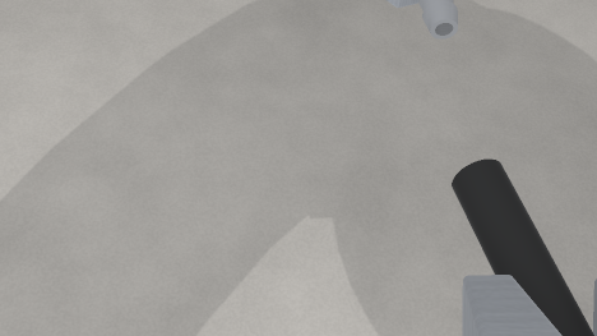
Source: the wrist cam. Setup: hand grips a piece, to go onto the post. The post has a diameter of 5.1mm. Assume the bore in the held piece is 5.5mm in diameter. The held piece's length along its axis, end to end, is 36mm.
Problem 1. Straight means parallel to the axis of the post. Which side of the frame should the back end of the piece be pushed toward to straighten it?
Left
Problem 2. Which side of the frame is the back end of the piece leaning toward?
Right
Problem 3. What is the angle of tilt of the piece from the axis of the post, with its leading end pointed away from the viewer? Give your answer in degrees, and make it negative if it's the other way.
-6.6
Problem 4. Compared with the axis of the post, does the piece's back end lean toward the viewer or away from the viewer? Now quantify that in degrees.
away, 6.6 degrees
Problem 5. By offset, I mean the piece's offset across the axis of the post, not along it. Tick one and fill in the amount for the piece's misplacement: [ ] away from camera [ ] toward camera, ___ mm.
Away from camera, 15.6 mm
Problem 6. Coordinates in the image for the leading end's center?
(475, 174)
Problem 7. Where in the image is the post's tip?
(444, 29)
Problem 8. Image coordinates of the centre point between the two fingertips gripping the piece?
(551, 316)
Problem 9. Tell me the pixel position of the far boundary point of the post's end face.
(446, 38)
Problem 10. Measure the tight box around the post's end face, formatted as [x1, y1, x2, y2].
[430, 19, 458, 39]
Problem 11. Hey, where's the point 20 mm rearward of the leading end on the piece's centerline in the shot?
(541, 301)
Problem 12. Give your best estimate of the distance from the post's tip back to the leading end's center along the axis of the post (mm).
14.3 mm
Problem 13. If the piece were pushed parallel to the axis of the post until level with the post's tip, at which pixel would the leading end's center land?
(455, 98)
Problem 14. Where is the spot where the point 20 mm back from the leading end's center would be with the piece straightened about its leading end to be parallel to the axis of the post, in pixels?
(510, 304)
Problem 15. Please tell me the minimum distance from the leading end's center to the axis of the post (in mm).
15.6 mm
